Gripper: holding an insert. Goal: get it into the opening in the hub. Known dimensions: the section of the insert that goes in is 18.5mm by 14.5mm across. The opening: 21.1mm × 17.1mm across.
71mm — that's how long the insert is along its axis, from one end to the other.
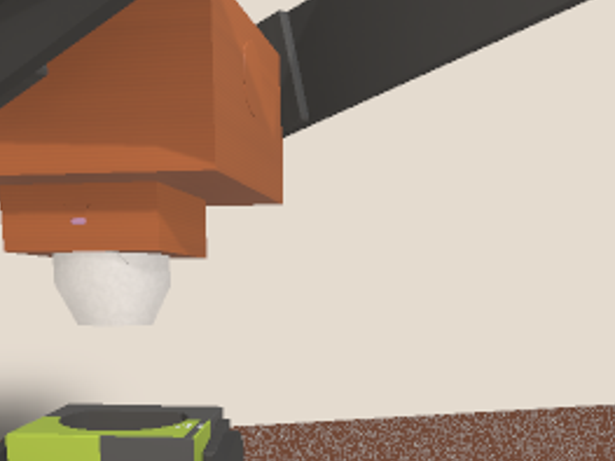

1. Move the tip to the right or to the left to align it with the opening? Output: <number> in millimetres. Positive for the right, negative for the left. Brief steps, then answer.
Tip at (115, 324), opening at (124, 418)
Gap along the axis ≈ 15.3 mm
Pushed straight in, it lands at (120, 415)
Its miss has a component of 4.2 px to the left
Scale that way ≈ 6.08 px/mm
Offset = 4.2 / 6.08 = 0.7 mm
=> +0.7

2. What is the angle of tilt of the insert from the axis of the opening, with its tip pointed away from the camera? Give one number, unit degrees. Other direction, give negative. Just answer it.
-3

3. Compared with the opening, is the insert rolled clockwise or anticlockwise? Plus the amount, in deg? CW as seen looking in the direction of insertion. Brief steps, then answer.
Across its tip, its midline runs from (82, 324) to (149, 325)
Matched to the opening, that would run from (80, 324) to (151, 325)
So it's rolled about 8° clockwise
=> Clockwise, 8°

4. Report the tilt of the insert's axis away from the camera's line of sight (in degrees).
89°

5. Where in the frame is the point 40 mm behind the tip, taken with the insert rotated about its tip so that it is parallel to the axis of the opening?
(102, 64)

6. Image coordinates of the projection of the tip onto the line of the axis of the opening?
(120, 326)
